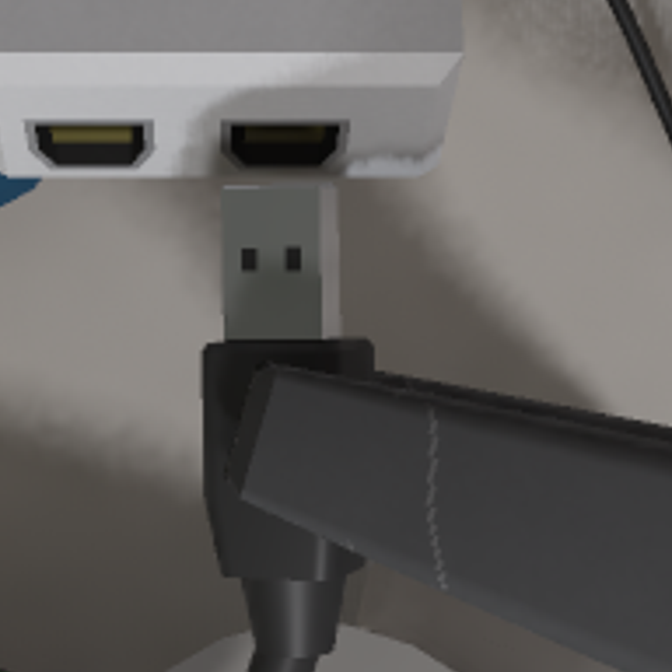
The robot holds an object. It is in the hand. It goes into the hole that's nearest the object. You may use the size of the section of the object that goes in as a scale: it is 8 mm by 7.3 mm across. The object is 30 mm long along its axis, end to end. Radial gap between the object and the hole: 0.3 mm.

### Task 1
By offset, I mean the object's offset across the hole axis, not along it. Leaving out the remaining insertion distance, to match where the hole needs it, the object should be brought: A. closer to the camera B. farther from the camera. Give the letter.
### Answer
B

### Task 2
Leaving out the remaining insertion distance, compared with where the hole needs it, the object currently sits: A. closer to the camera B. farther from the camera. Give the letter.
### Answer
A

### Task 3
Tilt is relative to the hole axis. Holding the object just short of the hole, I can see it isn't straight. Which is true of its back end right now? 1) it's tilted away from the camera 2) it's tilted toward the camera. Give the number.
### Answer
1

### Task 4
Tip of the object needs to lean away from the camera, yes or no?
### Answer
Yes
